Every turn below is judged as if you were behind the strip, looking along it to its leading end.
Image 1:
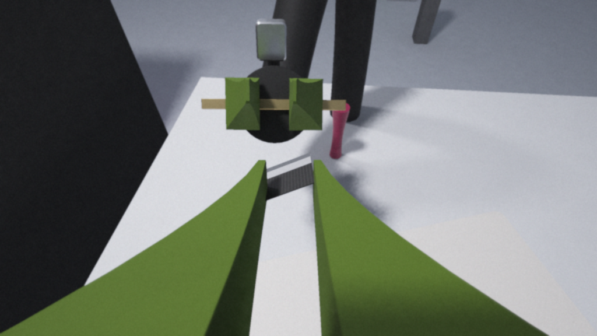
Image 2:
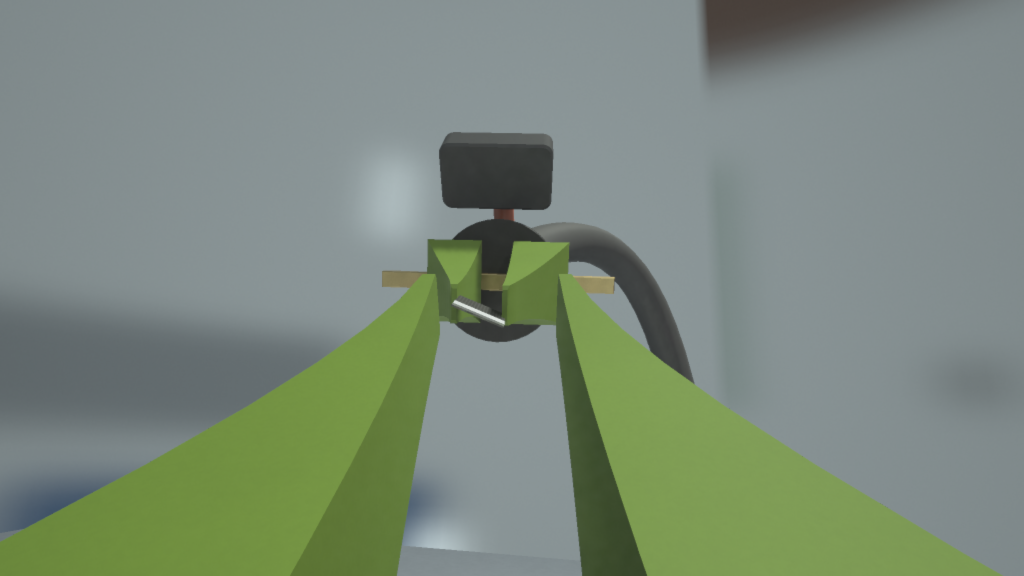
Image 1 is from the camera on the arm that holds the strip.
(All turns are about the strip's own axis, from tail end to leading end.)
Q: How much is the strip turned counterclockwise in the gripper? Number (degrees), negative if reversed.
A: 22

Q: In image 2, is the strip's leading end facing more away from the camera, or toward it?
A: Toward
